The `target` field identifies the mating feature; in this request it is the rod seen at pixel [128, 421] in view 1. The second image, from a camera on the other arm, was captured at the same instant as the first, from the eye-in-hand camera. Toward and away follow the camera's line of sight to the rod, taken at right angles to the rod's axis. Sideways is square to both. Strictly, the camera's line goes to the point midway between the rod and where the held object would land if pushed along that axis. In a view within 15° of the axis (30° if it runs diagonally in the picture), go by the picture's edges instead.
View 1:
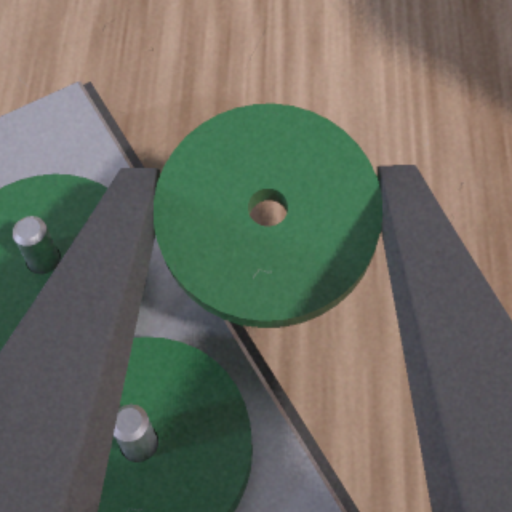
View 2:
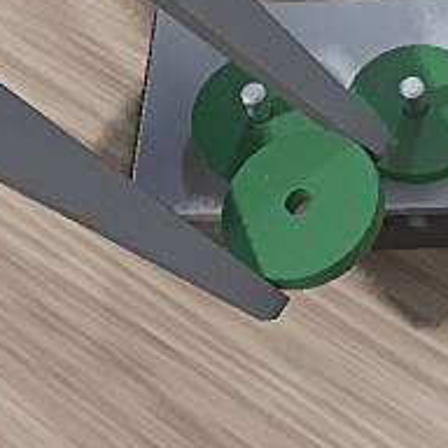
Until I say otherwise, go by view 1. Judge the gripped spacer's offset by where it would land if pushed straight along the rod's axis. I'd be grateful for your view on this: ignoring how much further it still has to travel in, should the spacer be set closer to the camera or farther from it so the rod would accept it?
closer
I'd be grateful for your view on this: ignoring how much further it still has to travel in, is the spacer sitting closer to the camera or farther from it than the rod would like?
farther
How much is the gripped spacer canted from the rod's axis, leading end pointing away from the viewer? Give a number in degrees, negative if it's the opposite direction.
11
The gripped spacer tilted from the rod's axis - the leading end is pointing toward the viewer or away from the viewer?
Away
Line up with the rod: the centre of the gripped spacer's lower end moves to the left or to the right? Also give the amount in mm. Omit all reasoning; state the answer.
Left, 29.4 mm
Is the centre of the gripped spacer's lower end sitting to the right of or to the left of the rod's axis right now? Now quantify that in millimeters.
Right, 29.4 mm
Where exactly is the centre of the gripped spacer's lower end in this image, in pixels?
[268, 218]
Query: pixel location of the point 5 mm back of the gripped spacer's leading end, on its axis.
[268, 209]
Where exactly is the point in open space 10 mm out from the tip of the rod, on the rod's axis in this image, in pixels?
[118, 400]
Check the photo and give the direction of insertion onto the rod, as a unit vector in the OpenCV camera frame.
[0.01, 0.53, 0.85]
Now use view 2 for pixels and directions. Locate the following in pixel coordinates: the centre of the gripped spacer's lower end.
[307, 214]
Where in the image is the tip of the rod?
[252, 91]
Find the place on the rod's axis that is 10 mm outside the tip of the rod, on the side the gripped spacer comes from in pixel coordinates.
[244, 72]
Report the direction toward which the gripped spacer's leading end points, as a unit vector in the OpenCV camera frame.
[0.27, 0.62, 0.74]
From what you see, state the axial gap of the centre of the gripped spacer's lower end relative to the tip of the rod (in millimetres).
5.6 mm
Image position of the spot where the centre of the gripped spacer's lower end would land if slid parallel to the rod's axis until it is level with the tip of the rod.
[311, 223]
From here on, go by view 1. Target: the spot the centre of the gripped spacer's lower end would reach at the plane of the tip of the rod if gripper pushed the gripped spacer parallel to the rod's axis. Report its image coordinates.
[269, 234]
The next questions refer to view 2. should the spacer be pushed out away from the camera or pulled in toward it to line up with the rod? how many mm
pushed out away from the camera, 40.7 mm
